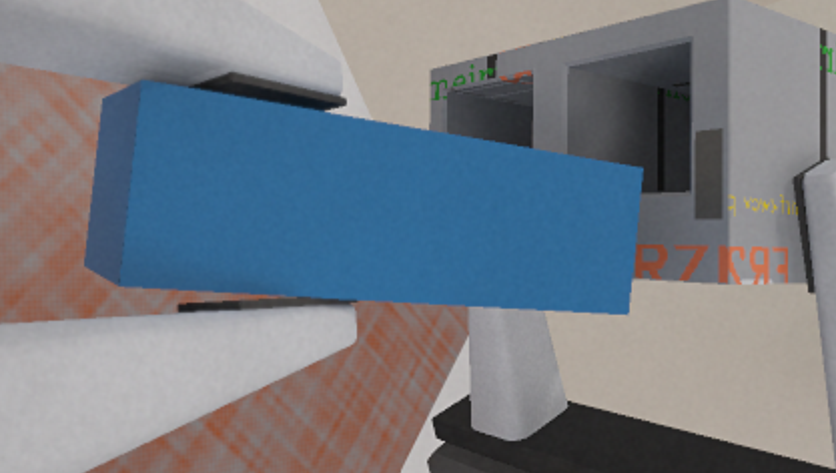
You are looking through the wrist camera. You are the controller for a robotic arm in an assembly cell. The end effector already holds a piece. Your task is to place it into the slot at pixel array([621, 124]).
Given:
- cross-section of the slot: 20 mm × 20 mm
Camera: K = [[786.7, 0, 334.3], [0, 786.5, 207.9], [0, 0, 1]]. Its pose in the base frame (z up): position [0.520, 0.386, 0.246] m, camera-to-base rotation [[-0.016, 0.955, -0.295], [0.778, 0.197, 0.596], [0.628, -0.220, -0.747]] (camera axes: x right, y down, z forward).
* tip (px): [581, 236]
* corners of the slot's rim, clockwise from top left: [565, 66], [688, 40], [687, 191], [564, 196]
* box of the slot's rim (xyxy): [564, 40, 688, 196]
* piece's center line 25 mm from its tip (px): [433, 219]
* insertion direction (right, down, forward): [0.82, 0.04, 0.57]
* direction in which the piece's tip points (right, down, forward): [0.89, 0.10, 0.45]
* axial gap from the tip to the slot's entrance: 6 mm
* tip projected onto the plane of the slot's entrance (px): [609, 237]
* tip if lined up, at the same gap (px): [594, 119]
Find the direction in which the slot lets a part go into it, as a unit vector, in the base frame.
[-0.14, 0.99, 0.08]
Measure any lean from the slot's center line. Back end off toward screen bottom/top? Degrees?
Toward screen top, 2.5°
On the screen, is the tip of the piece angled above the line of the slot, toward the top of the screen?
No
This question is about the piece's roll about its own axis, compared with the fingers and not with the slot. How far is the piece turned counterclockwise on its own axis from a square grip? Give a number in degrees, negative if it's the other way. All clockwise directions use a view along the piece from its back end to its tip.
-9.0
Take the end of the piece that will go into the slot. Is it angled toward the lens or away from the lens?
Toward the lens
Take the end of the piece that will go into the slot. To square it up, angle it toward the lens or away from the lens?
Away from the lens
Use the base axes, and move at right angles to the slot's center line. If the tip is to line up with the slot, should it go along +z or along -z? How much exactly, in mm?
5 mm +z
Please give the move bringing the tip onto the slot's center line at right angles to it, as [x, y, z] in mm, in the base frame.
[-15.2, -2.6, 5.2]
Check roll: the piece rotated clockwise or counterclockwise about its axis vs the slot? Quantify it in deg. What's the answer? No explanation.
3.7° clockwise
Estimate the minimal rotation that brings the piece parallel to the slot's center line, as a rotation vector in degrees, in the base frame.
[-7, -1, 5]
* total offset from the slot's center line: 16 mm
